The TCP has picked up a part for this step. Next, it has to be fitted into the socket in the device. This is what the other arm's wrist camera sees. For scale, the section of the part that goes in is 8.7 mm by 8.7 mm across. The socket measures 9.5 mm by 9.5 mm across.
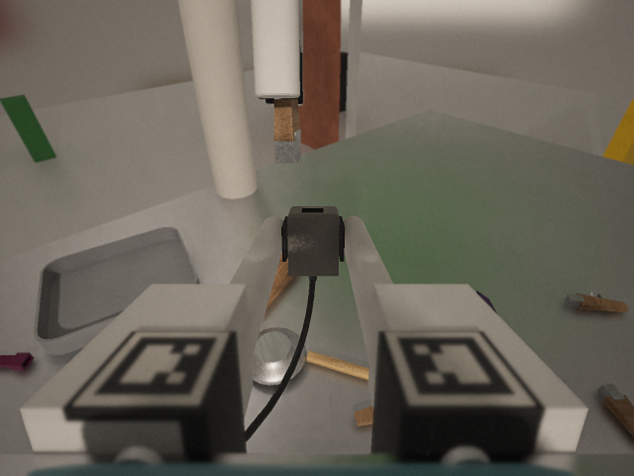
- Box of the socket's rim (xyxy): [301, 208, 323, 212]
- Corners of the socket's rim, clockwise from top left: (302, 208), (323, 208), (323, 212), (301, 212)
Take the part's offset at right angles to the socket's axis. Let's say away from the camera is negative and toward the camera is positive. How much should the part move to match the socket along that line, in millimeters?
-3.8 mm
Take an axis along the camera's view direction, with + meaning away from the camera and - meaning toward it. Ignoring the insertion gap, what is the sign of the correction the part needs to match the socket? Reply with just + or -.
+
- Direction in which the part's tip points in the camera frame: [0.00, 0.90, 0.43]
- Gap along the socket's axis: 21.6 mm
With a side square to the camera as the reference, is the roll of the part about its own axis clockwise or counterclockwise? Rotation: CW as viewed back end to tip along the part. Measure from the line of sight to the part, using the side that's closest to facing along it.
Clockwise
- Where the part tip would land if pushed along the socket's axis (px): (289, 212)
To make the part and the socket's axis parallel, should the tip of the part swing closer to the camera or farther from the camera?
Closer
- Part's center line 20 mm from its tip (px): (286, 109)
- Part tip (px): (288, 160)
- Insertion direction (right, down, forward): [0.00, 0.96, 0.28]
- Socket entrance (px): (312, 210)
